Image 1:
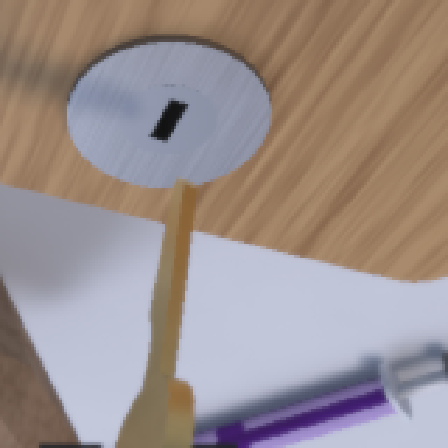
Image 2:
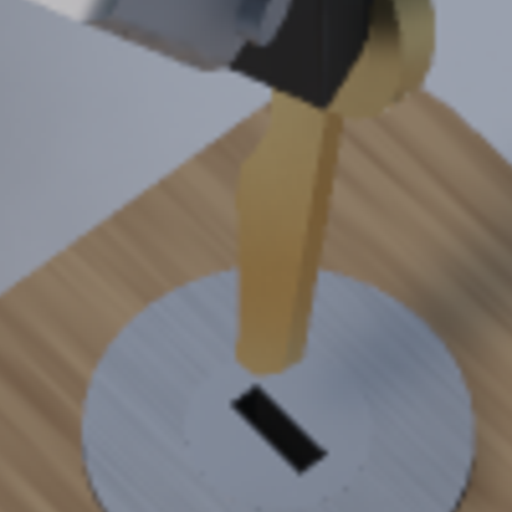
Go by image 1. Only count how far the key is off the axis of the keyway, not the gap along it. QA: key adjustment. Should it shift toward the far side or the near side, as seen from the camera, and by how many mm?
Near side, 1.2 mm
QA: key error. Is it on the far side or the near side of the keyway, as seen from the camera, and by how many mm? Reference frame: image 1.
Far side, 1.2 mm
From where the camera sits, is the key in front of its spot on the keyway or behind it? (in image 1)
behind
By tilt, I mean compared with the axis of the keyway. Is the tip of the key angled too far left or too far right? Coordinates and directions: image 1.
Too far right
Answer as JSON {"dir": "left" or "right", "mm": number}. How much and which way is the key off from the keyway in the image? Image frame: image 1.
{"dir": "right", "mm": 1.5}
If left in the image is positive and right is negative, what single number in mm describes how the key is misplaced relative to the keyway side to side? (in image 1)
-1.5 mm
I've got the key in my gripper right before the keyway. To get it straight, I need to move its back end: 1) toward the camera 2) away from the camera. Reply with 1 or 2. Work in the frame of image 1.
2
